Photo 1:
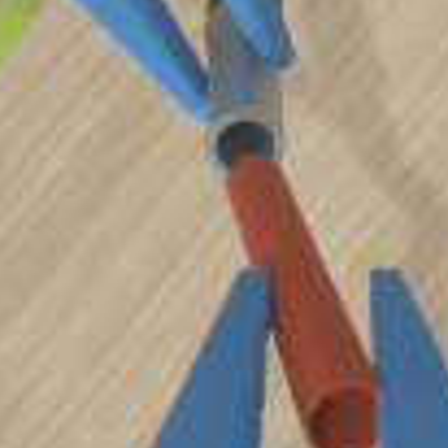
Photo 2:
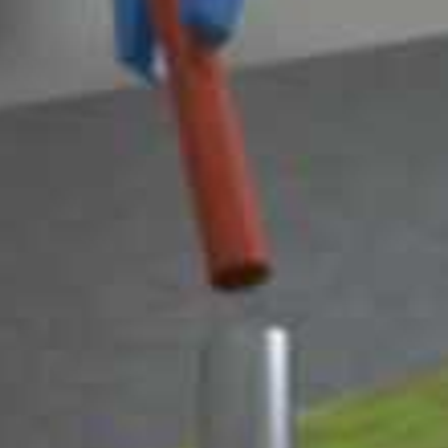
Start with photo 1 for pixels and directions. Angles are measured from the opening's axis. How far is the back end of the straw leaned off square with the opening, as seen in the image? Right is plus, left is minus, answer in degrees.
7.9°
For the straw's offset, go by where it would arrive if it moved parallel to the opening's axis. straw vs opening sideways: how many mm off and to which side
1.7 mm, right
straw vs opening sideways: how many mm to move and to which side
1.7 mm, left
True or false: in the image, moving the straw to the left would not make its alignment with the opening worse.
True
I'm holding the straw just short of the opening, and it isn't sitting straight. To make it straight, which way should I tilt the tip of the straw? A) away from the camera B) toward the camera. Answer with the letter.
B
